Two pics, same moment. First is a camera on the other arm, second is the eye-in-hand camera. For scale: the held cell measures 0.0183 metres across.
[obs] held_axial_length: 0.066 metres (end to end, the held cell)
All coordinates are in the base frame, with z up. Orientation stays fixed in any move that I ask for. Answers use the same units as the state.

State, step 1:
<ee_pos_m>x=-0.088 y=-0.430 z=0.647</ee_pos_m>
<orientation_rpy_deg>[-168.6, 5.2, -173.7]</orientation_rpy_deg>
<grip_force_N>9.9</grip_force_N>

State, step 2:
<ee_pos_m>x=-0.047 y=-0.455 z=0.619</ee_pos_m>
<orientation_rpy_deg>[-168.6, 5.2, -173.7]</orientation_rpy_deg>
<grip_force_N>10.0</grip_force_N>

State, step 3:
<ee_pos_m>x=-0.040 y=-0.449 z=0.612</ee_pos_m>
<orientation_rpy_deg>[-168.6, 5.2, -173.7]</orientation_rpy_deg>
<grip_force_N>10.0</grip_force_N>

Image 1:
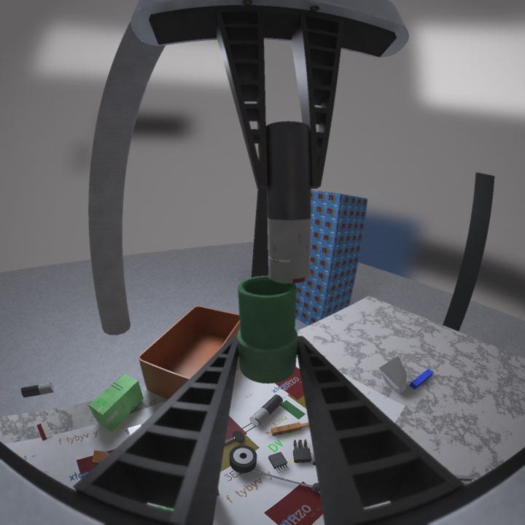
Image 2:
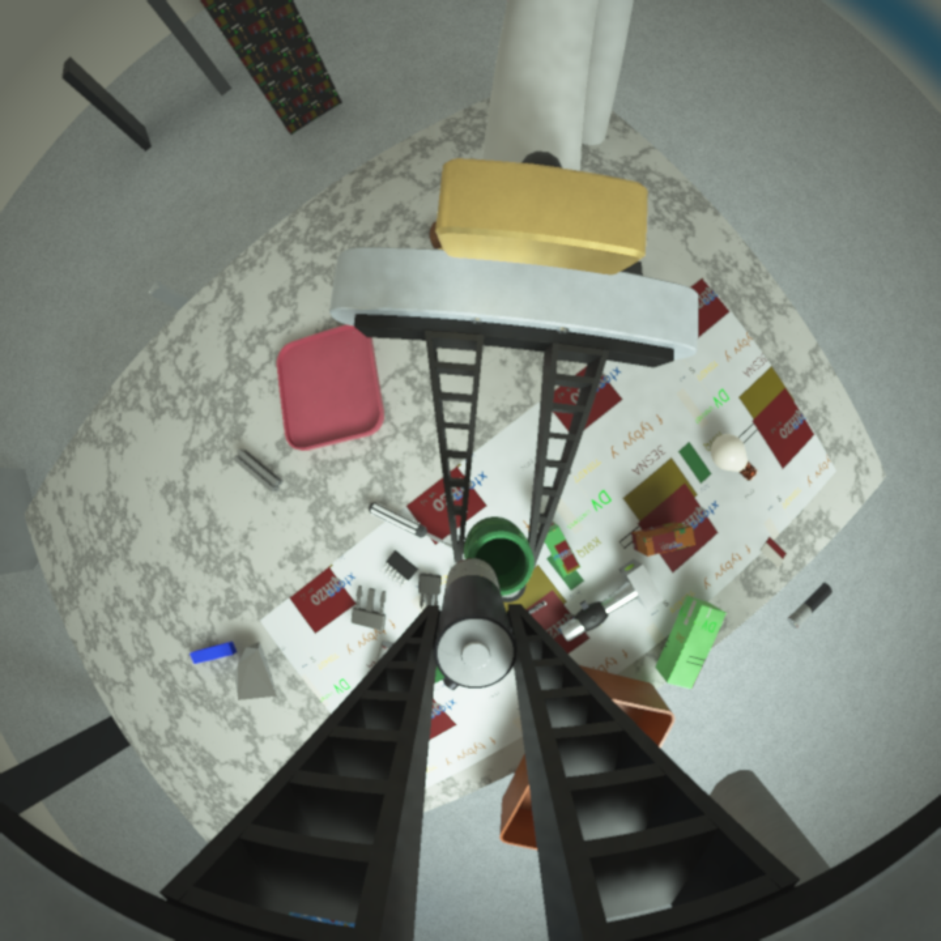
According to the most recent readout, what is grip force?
10.0 N

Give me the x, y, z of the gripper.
x=-0.040 y=-0.449 z=0.612

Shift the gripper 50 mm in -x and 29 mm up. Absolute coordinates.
x=-0.090 y=-0.449 z=0.641

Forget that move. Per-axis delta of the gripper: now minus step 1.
x=0.048 y=-0.019 z=-0.035
